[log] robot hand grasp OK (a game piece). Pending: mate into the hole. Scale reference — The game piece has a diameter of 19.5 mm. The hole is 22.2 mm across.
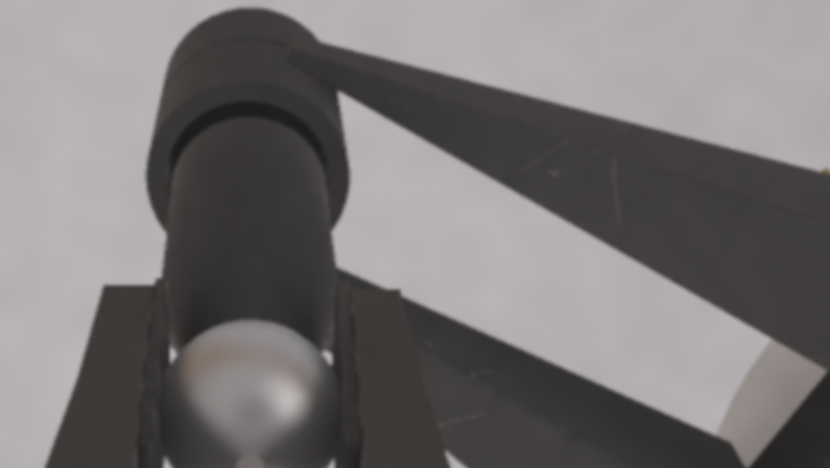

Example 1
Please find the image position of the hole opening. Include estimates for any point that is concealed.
(248, 179)
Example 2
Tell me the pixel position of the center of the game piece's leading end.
(249, 188)
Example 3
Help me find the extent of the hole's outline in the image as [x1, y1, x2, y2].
[166, 101, 329, 254]
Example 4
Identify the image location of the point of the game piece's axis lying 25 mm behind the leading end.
(249, 274)
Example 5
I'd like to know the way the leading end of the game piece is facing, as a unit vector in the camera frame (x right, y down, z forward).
[-0.02, -0.45, 0.89]
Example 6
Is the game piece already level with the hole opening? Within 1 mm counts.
No
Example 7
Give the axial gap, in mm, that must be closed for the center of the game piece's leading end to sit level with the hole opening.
10.4 mm
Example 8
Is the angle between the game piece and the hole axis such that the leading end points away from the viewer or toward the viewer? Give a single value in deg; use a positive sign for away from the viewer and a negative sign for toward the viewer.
-1
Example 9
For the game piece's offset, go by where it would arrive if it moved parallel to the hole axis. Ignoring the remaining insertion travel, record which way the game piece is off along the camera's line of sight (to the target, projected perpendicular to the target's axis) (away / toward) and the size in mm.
Toward, 2.9 mm
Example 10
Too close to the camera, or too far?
Too close.
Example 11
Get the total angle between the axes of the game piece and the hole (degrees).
1
